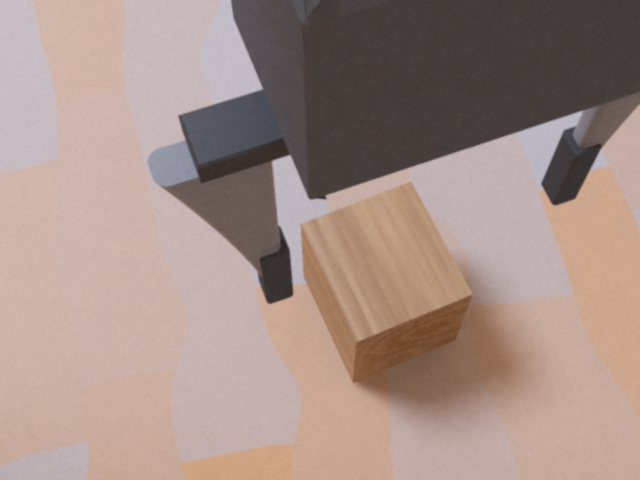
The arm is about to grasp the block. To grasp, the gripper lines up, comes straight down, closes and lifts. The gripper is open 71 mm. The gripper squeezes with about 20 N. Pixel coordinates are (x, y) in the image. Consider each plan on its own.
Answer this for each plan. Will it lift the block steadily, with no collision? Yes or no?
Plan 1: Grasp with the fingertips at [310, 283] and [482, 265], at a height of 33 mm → Yes
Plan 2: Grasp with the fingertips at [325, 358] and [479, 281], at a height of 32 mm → Yes
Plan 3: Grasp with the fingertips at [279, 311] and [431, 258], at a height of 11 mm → Yes
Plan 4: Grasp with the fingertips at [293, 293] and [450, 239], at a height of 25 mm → Yes
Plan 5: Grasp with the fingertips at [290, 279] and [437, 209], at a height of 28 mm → Yes
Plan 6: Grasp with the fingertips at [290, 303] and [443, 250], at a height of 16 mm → Yes
